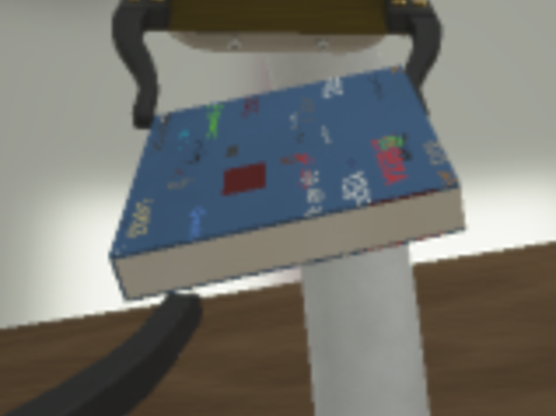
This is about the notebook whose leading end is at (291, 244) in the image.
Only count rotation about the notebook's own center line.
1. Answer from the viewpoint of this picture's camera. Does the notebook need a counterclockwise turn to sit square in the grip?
no

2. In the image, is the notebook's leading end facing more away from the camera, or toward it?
toward
